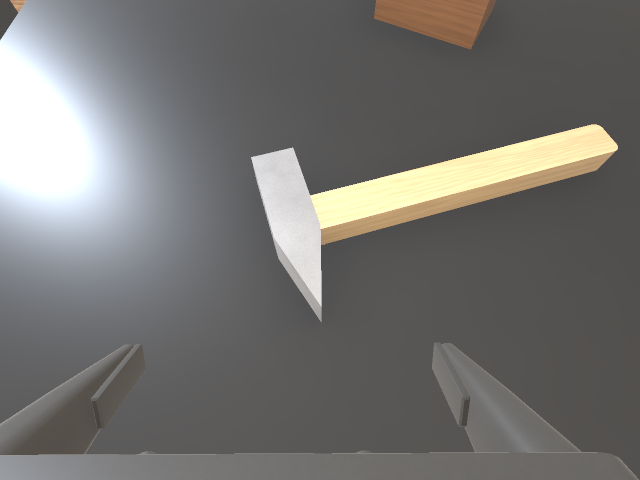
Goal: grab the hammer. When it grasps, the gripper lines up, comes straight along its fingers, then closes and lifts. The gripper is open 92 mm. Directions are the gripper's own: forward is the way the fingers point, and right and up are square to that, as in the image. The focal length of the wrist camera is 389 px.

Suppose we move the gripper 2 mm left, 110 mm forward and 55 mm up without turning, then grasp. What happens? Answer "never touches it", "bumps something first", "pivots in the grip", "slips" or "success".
never touches it

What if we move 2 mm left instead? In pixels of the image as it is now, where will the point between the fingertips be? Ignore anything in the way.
(282, 355)

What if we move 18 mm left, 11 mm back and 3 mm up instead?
(222, 369)
